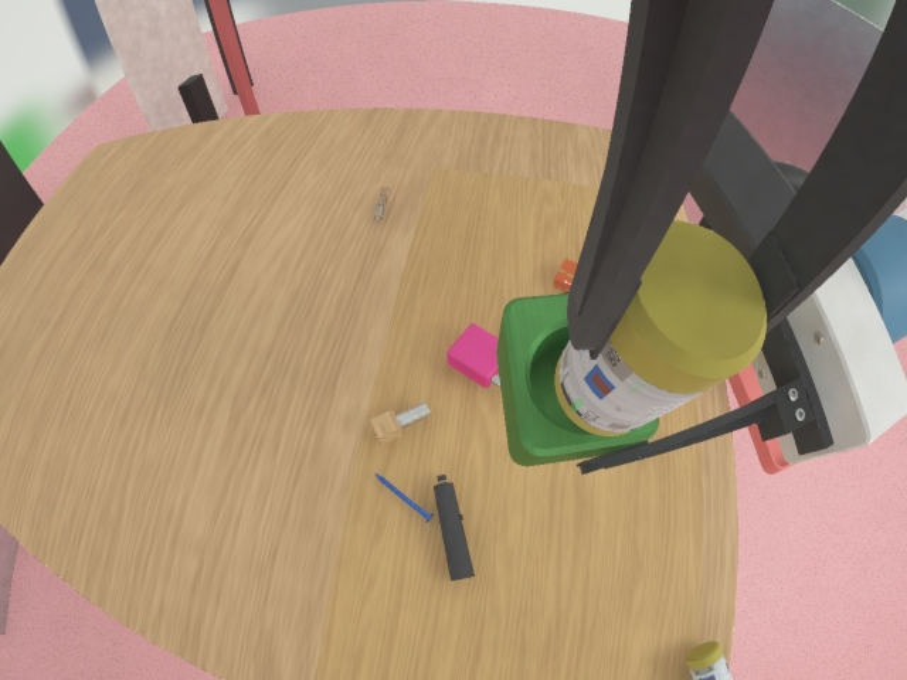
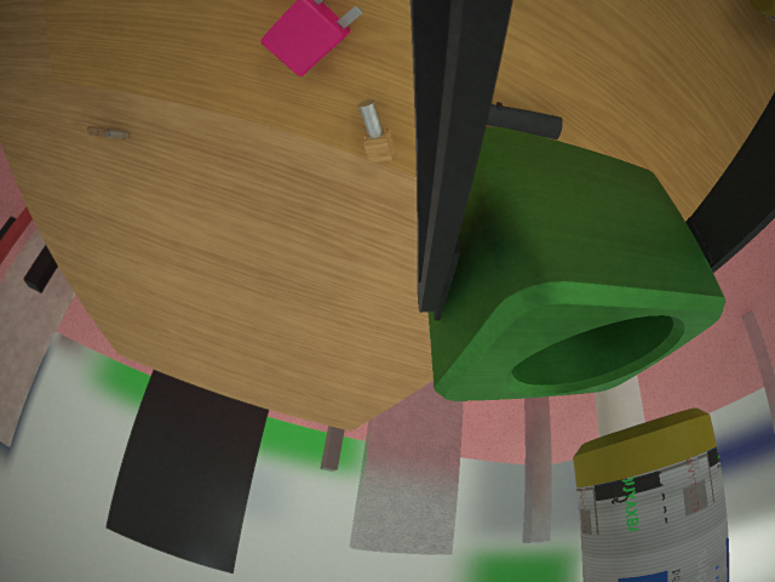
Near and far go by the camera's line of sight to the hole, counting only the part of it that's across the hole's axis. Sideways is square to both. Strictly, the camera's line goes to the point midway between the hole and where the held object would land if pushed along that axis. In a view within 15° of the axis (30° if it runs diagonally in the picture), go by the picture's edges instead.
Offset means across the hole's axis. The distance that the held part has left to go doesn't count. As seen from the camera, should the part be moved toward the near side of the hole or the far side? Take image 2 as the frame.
near
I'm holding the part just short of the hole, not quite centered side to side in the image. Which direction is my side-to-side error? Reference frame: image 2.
Rightward.
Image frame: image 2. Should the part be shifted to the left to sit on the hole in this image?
Yes
